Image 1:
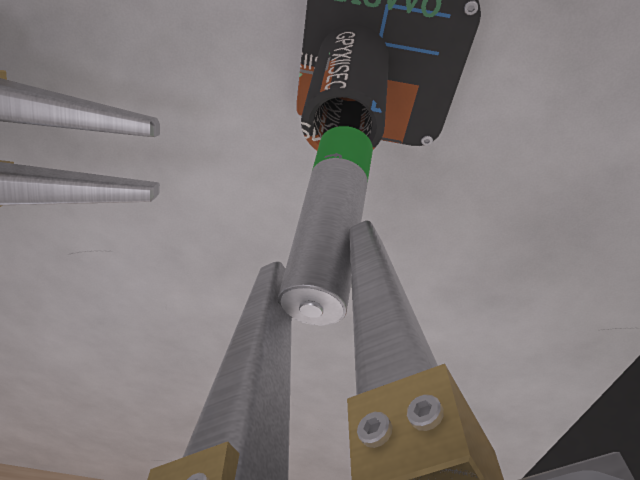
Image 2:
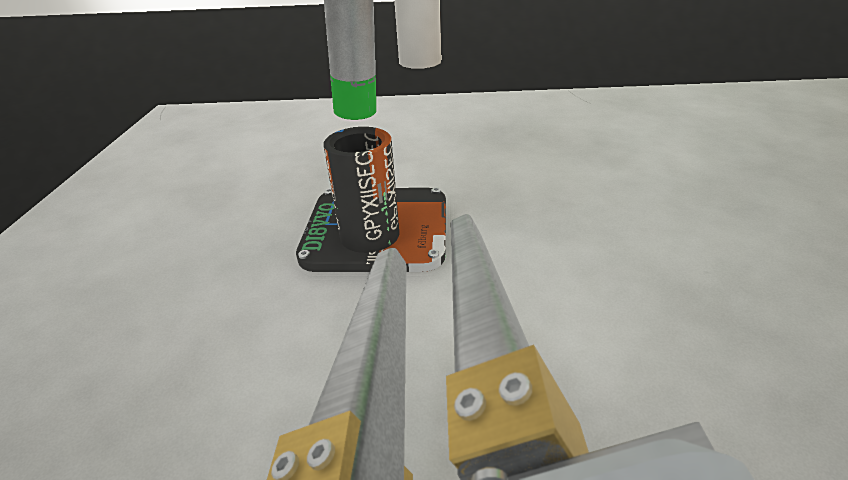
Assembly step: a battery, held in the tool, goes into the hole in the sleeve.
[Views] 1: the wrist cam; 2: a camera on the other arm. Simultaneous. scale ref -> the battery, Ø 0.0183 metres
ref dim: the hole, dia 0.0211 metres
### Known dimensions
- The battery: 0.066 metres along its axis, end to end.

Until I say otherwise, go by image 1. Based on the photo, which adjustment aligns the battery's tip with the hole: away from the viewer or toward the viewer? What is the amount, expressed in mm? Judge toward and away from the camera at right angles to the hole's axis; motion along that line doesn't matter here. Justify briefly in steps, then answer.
Image 1: leading end at [346, 147], hole at [342, 126]
Image 2: leading end at [355, 111], hole at [357, 139]
Let g be the gap along the axis, d the offset away from image 1's camera, and s the offset to the right in image 1
s ≈ 2.4 mm
In image 1 it looks 6.8 mm out along the axis: 0.55 g + 0.84 d - 0.01 s = 6.8
In image 2 it looks 12.0 mm out along the axis: 0.91 g - 0.07 d + 0.4 s = 12.0
Solving: g = 12.1 mm, d = 0.2 mm
Final answer: Toward, 0.2 mm
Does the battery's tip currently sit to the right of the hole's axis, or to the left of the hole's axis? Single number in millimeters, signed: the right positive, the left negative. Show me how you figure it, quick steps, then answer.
Leading end at [346, 147], hole at [342, 126]
Gap along the axis ≈ 12.1 mm
Pushed straight in, it lands at [349, 127]
Its miss has a component of 6.8 px to the right
Scale that way ≈ 2.82 px/mm
Offset = 6.8 / 2.82 = 2.4 mm
Final answer: 2.4
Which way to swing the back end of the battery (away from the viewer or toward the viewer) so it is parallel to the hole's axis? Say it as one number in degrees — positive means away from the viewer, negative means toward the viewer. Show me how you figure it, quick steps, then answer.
If it were straight, the battery would be seen about 35° from end-on
It's seen about 40° from end-on
Its back end leans 40 - 35 = 5° away from the viewer, so its leading end points toward the viewer
Final answer: -5
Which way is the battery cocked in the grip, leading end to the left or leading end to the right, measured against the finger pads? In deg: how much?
Right, 16°
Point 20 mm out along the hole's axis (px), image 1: [336, 160]
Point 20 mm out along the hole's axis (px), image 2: [351, 95]
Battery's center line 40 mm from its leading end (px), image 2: [349, 11]
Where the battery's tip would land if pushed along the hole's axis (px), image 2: [358, 137]
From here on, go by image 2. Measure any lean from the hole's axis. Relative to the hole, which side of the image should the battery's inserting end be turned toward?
Right
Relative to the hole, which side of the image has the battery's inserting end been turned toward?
Left
